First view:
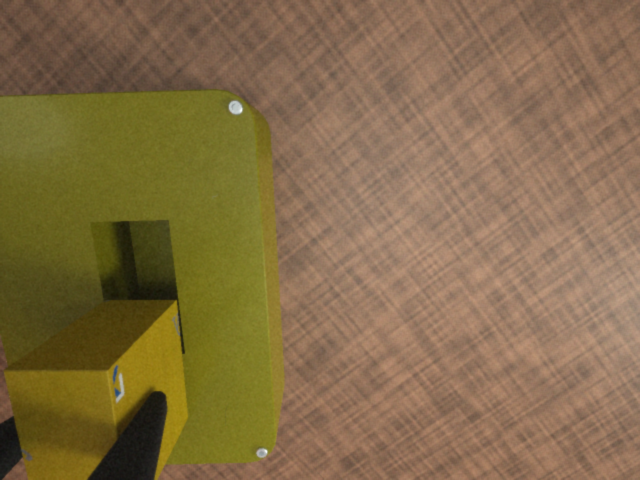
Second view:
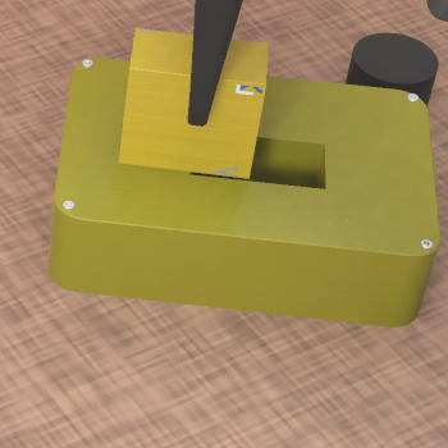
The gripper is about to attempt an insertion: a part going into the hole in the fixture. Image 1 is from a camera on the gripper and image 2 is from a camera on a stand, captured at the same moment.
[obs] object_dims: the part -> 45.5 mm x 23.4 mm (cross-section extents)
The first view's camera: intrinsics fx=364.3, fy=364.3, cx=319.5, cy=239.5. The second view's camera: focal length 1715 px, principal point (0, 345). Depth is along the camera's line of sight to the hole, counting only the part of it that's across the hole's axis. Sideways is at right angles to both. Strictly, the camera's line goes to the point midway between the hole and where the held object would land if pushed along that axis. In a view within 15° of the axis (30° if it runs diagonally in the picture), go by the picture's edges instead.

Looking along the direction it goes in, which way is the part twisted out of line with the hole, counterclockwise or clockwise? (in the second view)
It's twisted 1.6° clockwise out of line.
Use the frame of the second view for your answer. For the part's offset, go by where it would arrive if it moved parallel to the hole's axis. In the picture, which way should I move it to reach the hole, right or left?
right
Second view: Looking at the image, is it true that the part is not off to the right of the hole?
Yes
